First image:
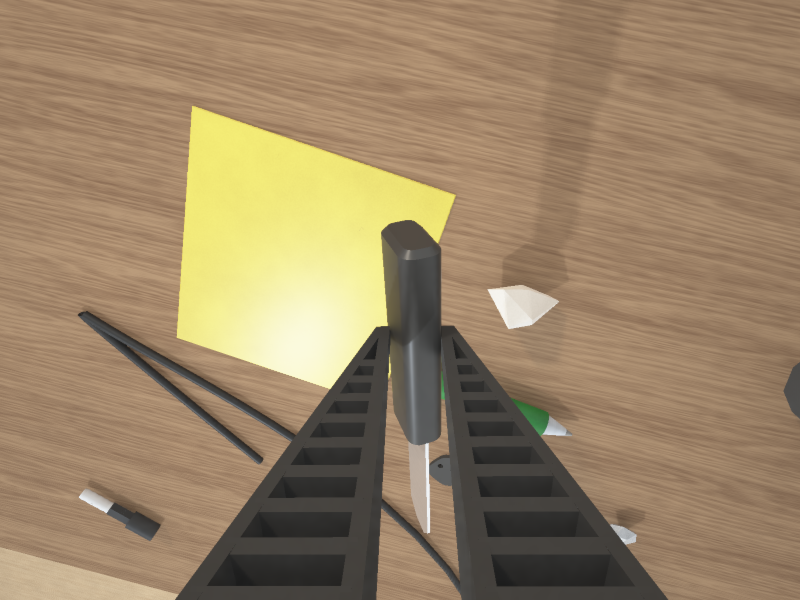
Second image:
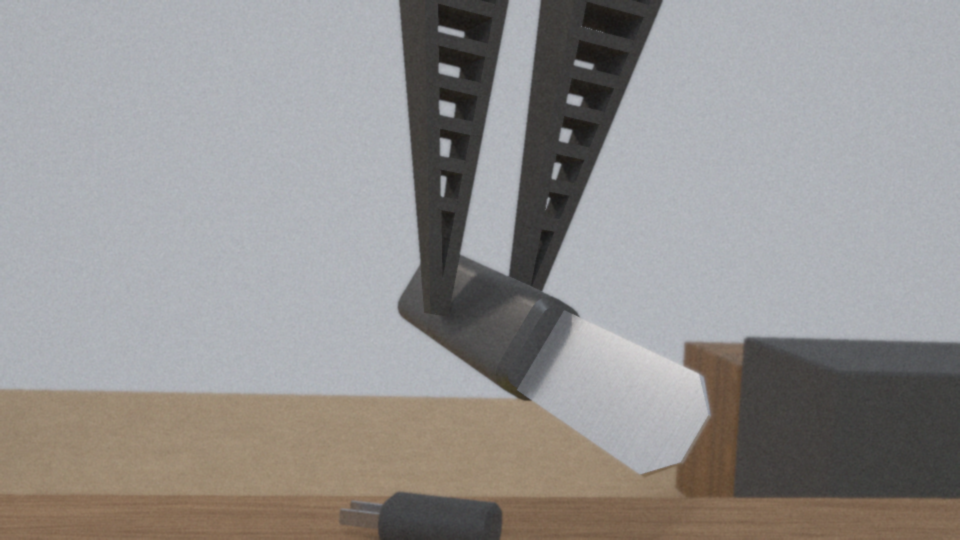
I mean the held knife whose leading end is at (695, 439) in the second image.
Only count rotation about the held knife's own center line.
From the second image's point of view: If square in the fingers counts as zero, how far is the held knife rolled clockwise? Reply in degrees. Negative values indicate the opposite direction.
20.5
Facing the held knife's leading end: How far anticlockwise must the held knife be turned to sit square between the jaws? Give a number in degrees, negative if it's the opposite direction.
20.5
